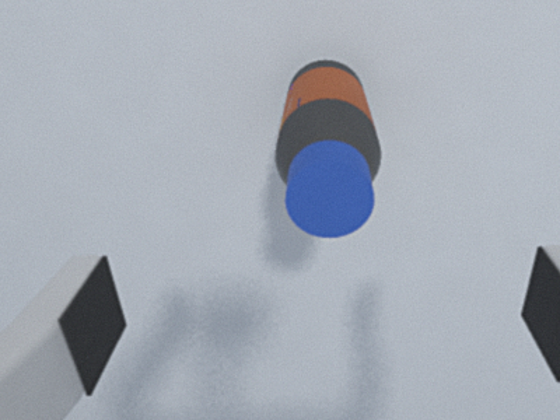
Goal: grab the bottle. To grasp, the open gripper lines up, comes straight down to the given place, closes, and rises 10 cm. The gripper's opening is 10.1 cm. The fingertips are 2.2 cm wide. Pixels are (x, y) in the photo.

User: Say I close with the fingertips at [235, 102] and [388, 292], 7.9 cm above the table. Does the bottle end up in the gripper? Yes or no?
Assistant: Yes
